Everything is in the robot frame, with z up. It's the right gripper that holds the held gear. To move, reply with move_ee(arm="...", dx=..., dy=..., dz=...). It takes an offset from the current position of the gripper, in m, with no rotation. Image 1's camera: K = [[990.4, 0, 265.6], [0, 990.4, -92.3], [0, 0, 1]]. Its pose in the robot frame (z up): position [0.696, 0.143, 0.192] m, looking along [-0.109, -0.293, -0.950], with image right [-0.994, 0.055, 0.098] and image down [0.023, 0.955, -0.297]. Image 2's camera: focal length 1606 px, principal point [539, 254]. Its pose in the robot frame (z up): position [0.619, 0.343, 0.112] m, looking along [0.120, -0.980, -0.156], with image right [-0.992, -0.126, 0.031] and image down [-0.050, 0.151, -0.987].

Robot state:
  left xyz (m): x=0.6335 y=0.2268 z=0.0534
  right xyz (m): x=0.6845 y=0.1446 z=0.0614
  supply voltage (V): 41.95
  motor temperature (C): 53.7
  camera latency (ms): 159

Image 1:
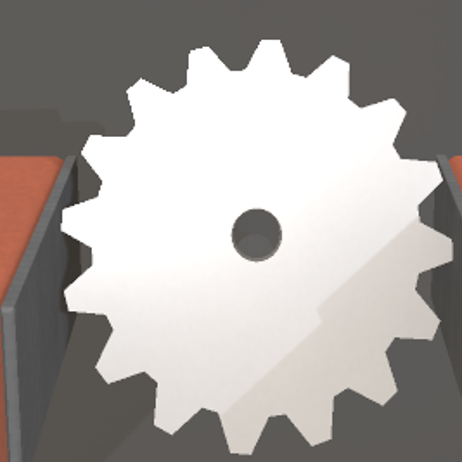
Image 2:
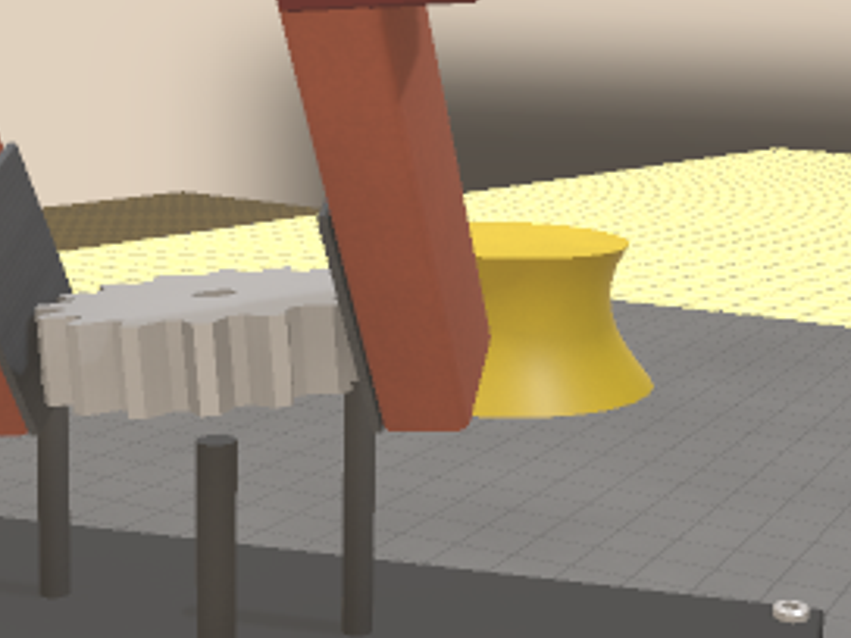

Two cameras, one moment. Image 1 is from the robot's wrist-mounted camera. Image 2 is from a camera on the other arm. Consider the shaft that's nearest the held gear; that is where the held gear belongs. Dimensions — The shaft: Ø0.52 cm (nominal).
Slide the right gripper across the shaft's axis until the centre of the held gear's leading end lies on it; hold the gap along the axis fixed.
move_ee(arm="right", dx=-0.0003, dy=0.0028, dz=0.0000)
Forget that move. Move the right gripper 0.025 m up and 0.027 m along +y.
move_ee(arm="right", dx=0.0000, dy=0.0270, dz=0.0250)
